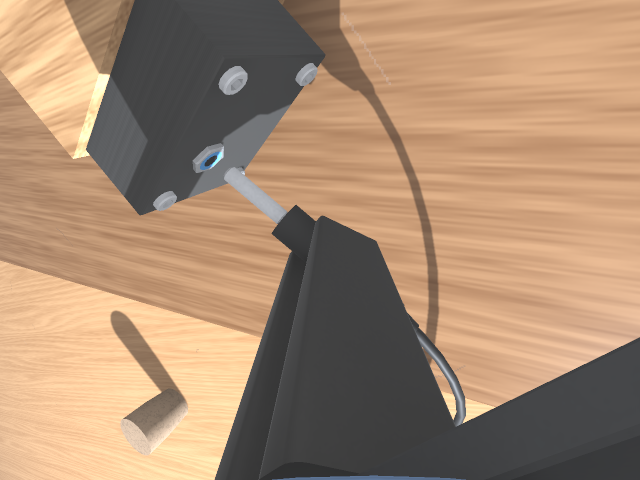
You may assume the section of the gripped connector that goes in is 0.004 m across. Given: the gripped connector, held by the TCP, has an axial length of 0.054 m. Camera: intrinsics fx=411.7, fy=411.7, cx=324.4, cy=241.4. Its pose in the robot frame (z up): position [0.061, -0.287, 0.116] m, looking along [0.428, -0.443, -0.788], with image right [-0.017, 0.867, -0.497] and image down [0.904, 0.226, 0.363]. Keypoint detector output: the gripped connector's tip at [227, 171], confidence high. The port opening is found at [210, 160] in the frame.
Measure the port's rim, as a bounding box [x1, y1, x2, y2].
[204, 155, 217, 166]
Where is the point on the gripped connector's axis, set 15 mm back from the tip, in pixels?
[274, 211]
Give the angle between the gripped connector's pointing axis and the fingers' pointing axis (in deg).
64
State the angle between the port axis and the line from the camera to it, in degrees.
69
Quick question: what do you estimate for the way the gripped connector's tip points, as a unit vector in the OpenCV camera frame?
[-0.76, -0.65, -0.02]
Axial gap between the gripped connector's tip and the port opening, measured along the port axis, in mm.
8.6 mm
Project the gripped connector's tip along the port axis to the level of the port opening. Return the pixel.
[205, 145]
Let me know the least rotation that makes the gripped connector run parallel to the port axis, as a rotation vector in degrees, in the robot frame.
[7, -6, -5]
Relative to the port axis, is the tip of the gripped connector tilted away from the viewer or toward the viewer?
Toward
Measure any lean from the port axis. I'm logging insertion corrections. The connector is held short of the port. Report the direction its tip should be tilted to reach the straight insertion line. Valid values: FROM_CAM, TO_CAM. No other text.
FROM_CAM
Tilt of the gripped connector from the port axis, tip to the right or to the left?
Left
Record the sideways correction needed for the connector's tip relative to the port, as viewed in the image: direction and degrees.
Right, 10°
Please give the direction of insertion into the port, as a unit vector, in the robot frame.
[-0.65, -0.76, 0.00]
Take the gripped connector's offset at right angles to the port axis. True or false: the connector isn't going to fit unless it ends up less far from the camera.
False
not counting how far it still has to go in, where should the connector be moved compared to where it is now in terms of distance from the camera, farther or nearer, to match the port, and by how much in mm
farther, 9.9 mm
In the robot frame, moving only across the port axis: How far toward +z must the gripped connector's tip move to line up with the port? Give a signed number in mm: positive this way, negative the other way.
-6.3
